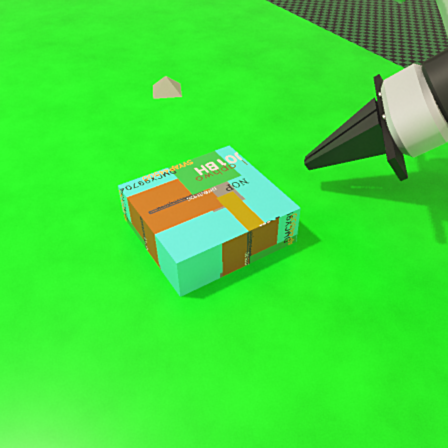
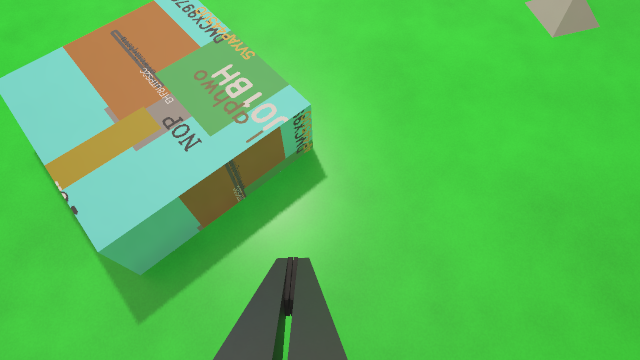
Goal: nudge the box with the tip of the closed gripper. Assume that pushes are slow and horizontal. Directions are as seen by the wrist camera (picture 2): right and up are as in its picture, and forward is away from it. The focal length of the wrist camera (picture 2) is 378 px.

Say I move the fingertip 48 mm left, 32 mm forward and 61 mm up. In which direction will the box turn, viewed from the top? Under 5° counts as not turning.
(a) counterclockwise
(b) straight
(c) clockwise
a

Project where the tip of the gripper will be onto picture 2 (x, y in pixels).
(191, 112)

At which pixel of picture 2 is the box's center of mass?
(163, 116)

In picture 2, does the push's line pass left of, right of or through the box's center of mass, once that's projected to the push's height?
Right of it
